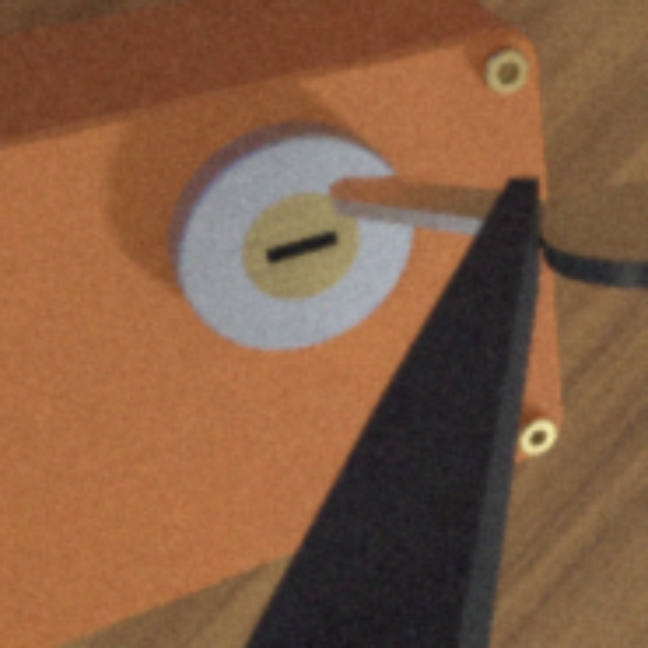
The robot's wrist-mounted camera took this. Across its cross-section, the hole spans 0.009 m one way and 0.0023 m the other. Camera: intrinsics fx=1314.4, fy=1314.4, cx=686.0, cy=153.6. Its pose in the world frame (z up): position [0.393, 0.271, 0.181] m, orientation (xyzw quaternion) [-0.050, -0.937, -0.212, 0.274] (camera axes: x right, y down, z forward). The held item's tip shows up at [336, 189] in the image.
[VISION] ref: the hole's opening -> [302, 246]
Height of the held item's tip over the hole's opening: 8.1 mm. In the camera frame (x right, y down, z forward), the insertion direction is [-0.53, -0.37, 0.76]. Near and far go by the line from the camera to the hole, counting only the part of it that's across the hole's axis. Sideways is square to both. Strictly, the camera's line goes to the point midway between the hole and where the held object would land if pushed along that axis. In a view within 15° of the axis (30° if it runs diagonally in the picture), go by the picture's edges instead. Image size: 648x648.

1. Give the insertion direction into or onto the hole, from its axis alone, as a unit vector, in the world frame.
[0.00, 0.00, -1.00]

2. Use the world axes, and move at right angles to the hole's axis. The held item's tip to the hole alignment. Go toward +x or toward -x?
+x

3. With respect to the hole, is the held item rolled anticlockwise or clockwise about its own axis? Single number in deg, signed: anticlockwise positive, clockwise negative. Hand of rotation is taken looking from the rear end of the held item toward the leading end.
-3

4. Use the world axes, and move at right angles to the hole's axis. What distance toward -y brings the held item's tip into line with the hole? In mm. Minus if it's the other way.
-10.8

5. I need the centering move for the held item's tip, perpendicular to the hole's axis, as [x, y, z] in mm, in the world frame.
[2.7, 10.8, 0.0]

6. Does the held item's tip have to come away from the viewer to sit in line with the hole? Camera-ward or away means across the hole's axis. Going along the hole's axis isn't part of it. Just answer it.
yes

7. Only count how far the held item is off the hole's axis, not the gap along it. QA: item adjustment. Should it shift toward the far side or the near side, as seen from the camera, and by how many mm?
Far side, 8.4 mm

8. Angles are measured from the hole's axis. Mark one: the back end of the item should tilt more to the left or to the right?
left

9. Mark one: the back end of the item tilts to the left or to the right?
right

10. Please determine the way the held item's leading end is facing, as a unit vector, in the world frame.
[0.54, 0.11, -0.83]
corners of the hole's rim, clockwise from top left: [264, 249], [336, 228], [338, 244], [267, 265]
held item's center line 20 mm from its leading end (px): [480, 209]
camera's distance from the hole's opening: 17.0 cm
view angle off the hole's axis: 32°
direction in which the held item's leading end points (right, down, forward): [-0.91, -0.10, 0.41]
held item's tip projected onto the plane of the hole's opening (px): [314, 163]
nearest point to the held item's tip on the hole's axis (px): [323, 275]
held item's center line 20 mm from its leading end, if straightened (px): [400, 263]
